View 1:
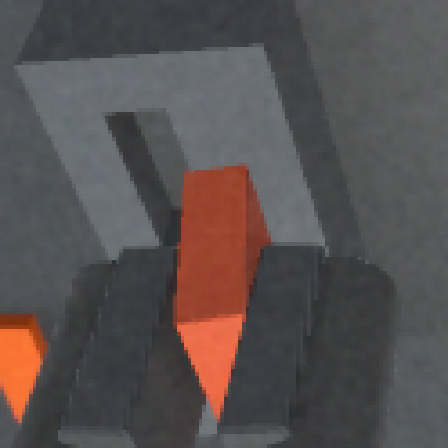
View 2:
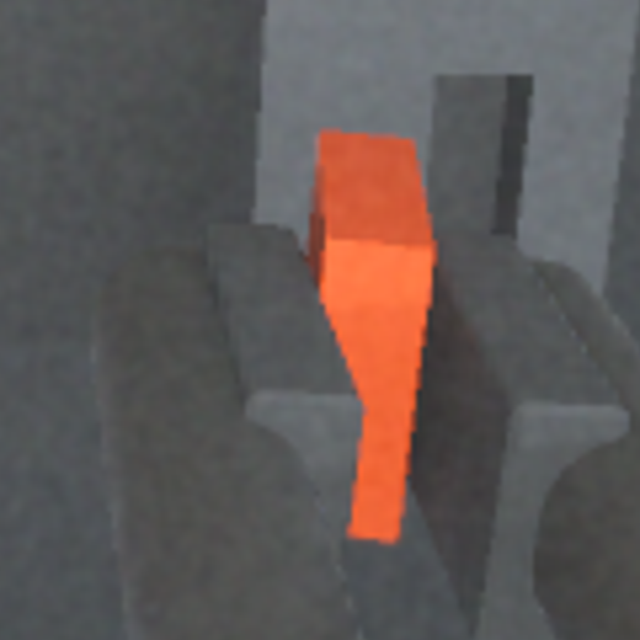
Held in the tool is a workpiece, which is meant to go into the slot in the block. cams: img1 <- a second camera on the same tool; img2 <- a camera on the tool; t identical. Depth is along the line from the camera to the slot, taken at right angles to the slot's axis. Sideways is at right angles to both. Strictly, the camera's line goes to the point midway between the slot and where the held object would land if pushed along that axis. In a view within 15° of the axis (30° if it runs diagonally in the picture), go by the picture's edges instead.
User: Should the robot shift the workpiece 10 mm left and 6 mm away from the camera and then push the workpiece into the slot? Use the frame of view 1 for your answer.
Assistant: No. Swing the workpiece's tail end 8° left, pivoting on its leading end. Turn it 2° counterclockwise, as seen from its tail end. Then make that move, and slide it straight in.
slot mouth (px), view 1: [163, 181]
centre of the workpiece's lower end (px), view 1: [238, 231]
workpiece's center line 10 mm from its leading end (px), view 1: [236, 295]
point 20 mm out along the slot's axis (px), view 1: [126, 298]
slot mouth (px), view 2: [472, 201]
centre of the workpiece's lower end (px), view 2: [351, 264]
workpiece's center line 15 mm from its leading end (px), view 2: [358, 347]
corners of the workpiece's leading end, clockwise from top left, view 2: [319, 129], [413, 137], [382, 394], [292, 384]
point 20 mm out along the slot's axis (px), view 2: [534, 318]
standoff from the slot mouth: 11 mm
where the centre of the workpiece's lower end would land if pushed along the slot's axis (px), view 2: [330, 204]
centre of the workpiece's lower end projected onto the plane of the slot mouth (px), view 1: [253, 171]
